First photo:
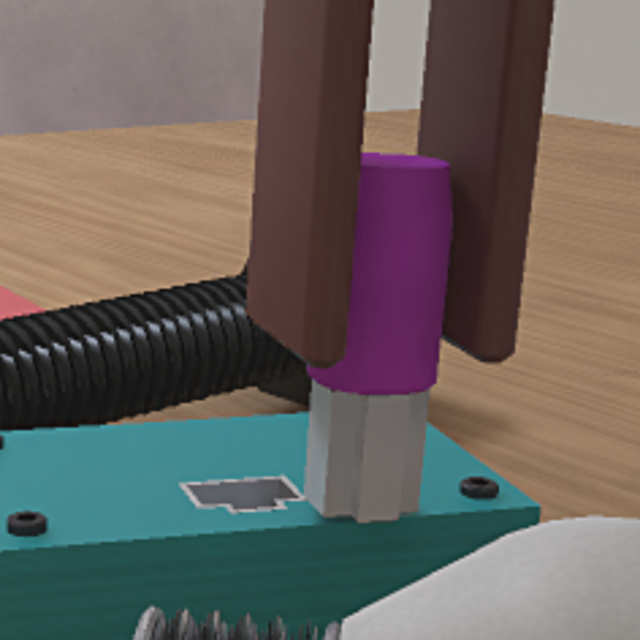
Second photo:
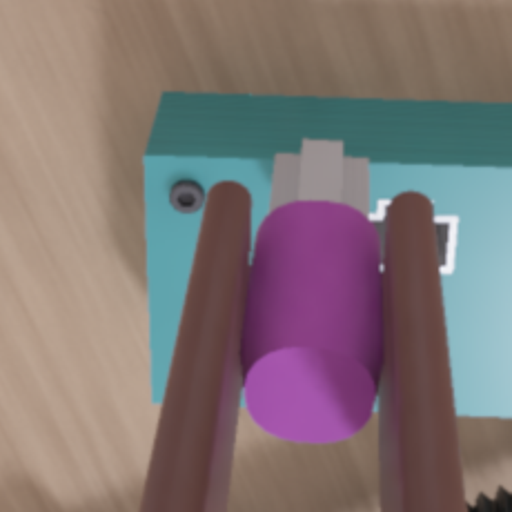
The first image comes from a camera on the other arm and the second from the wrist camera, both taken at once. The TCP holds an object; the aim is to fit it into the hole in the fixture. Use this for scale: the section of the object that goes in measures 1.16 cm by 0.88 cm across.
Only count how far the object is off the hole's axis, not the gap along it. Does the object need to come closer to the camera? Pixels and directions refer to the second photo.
No.

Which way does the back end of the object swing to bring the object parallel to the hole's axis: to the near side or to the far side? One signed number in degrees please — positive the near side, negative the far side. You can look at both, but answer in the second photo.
0

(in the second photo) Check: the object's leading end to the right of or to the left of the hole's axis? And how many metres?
0.0100 m left

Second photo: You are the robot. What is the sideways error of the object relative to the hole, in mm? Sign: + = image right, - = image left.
-10.0 mm

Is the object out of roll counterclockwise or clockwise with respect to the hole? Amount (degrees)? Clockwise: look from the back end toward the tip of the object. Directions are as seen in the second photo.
1° clockwise

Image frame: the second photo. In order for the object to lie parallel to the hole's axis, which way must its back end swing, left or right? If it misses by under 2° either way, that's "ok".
ok

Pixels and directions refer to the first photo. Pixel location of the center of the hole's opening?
[242, 492]

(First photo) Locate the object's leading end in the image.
[360, 505]

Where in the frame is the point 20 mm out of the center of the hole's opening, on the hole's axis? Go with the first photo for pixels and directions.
[248, 329]

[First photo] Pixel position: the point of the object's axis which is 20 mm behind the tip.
[374, 336]

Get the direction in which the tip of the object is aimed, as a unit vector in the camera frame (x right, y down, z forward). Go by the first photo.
[-0.05, 0.95, 0.31]

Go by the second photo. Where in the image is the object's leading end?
[321, 177]

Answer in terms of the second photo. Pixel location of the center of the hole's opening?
[402, 243]

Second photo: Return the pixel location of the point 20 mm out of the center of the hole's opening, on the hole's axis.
[413, 342]

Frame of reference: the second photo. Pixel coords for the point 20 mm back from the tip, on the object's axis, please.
[316, 273]

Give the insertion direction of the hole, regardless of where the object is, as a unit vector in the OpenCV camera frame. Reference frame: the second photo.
[0.03, -0.40, 0.92]

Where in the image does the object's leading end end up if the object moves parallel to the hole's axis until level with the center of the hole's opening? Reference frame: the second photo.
[321, 172]

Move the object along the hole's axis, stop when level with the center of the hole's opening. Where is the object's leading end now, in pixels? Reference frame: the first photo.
[359, 515]
